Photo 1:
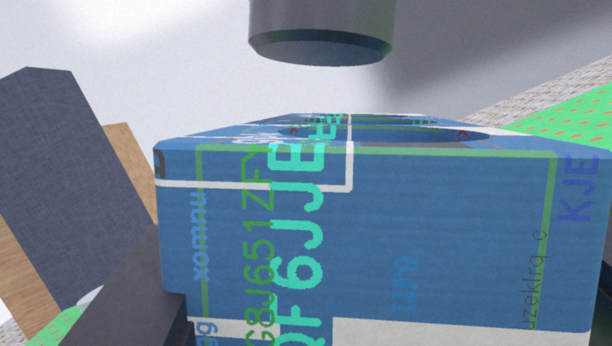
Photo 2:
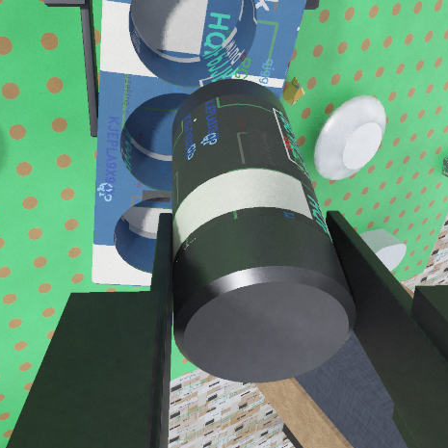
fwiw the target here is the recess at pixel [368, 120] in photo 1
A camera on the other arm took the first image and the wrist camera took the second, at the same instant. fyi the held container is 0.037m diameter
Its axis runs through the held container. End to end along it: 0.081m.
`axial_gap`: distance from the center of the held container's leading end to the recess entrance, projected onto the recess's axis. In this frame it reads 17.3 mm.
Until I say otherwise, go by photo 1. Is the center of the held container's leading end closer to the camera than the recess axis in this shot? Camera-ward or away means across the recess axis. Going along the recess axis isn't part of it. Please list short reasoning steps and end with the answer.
Photo 1: leading end at (319, 55), recess at (368, 120)
Photo 2: leading end at (229, 130), recess at (176, 146)
Let g be the gap along the axis, d the offset away from photo 1's camera, and s the offset to the right in photo 1
s ≈ -14.3 mm
In photo 1 it looks 16.5 mm out along the axis: 1.0 g + 0.05 d = 16.5
In photo 2 it looks -3.0 mm out along the axis: 0.47 g + 0.86 d - 0.2 s = -3.0
Solving: g = 17.3 mm, d = -16.3 mm
So: yes
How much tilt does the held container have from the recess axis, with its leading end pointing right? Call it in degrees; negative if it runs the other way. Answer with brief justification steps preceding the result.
Leading end at (319, 55)
10 mm back along its center line: (321, 16)
If it were straight, that would be at (319, 15)
The difference has a component of 1.5 px right
At about 3.9 px/mm, that's 1.5 / 3.9 = 0.4 mm
Its back end leans asin(0.4 / 10) = 2° that way, so its leading end points left
So: -2
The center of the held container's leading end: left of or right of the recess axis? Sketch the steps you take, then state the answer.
Leading end at (319, 55), recess at (368, 120)
Gap along the axis ≈ 17.3 mm
Pushed straight in, it lands at (318, 123)
Its miss has a component of 49.8 px left
Scale that way ≈ 3.5 px/mm
Offset = 49.8 / 3.5 = 14.2 mm
So: left
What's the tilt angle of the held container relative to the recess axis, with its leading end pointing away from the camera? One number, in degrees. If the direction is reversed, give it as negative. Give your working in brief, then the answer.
Leading end at (319, 55)
10 mm back along its center line: (321, 16)
If it were straight, that would be at (319, 15)
The difference has a component of 0.7 px farther from the camera
At about 0.91 px/mm, that's 0.7 / 0.91 = 0.8 mm
Its back end leans asin(0.8 / 10) = 5° that way, so its leading end points closer to the camera
So: -5
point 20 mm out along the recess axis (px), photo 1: (371, 52)
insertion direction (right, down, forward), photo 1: [-0.01, 0.98, 0.18]
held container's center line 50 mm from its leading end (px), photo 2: (247, 235)
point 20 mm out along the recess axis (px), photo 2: (179, 174)
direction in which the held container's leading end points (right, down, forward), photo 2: [-0.05, -0.66, 0.75]
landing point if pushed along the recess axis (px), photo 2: (222, 108)
